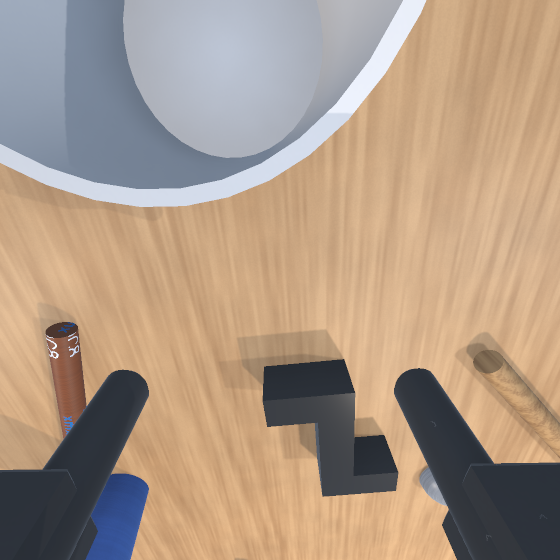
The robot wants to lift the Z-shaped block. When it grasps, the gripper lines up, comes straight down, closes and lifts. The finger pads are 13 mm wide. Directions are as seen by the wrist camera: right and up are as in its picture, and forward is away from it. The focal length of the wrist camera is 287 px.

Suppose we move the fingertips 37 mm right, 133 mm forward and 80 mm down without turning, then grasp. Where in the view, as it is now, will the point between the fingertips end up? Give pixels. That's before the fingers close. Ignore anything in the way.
[326, 426]

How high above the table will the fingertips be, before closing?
11 mm

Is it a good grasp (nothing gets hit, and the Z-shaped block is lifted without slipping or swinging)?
Yes.
